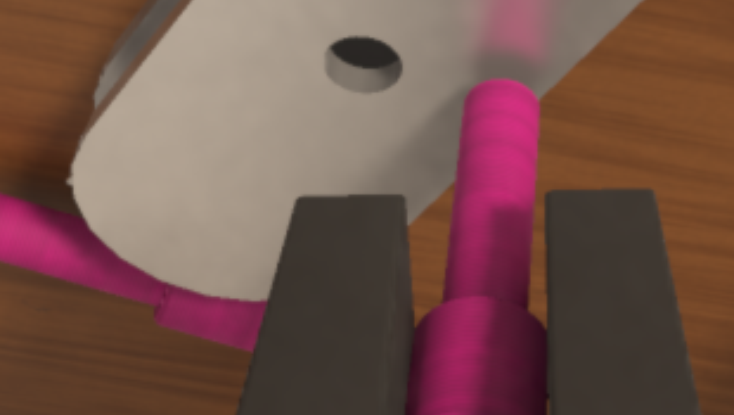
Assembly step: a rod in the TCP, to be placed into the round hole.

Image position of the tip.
x=501, y=108
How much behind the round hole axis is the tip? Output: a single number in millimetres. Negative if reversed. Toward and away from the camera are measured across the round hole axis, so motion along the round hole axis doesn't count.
1
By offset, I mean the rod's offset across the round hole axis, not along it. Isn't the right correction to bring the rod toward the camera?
Yes
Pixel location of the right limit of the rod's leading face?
x=539, y=113
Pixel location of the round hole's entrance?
x=362, y=65
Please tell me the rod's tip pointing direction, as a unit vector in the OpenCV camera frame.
[0.04, -0.62, 0.79]
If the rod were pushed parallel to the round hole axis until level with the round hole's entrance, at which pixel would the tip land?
x=502, y=90
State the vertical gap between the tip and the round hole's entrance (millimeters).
2
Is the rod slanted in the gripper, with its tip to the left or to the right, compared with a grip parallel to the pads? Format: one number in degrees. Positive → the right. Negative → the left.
3
